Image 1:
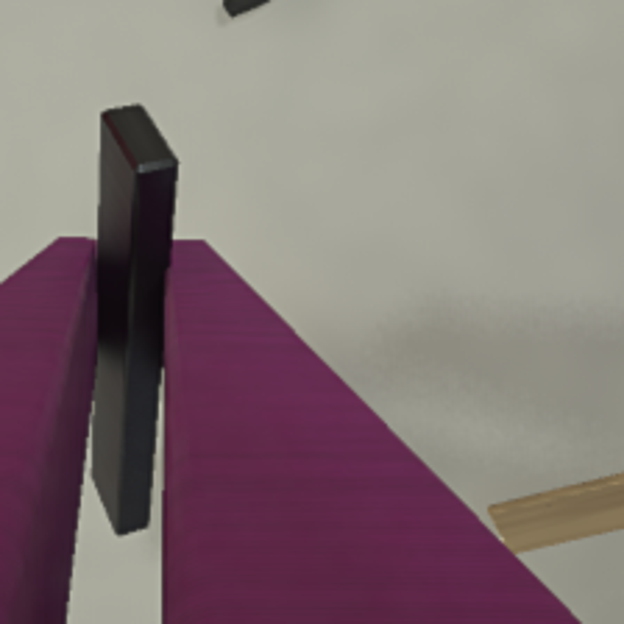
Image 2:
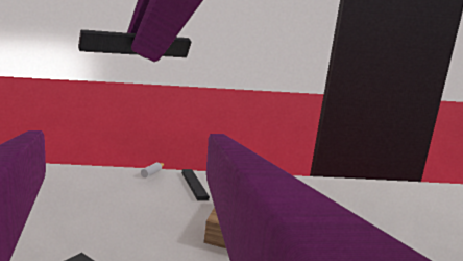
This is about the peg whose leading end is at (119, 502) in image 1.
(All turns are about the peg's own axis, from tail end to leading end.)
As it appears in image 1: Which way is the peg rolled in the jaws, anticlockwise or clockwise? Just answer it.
Anticlockwise

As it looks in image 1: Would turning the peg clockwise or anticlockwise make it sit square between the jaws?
Clockwise

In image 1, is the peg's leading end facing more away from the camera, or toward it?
Away
